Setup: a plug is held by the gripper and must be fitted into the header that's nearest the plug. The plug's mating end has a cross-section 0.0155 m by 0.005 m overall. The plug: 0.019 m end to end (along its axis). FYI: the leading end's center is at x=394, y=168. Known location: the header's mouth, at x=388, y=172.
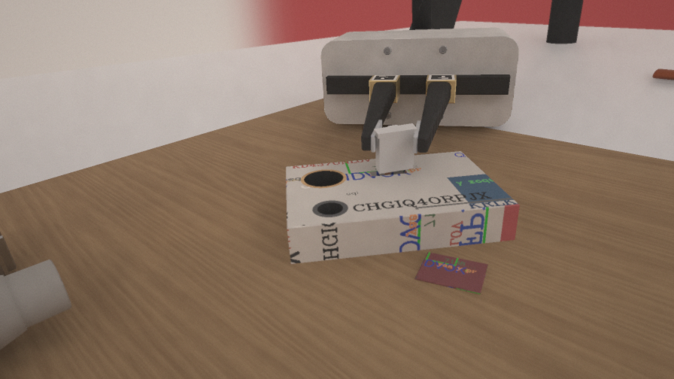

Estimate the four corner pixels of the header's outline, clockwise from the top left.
x=369, y=171, x=404, y=168, x=407, y=173, x=371, y=176
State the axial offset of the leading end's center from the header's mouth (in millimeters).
1.5
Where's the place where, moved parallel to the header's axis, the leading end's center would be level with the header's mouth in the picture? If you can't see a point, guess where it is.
x=394, y=172
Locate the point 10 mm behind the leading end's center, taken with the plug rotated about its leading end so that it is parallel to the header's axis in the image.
x=394, y=147
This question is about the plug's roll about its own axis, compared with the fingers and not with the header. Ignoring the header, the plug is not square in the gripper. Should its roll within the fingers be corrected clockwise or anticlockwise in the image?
Clockwise
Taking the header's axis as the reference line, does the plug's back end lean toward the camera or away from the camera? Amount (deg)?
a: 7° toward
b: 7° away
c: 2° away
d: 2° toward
a
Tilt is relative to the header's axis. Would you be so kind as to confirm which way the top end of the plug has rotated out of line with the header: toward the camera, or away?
Toward
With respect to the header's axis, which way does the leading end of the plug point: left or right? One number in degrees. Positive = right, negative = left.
-1
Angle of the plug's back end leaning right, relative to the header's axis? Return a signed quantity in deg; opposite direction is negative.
+1
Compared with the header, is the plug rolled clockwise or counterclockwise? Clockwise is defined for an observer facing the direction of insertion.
counterclockwise
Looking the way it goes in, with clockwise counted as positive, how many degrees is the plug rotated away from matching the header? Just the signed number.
-6
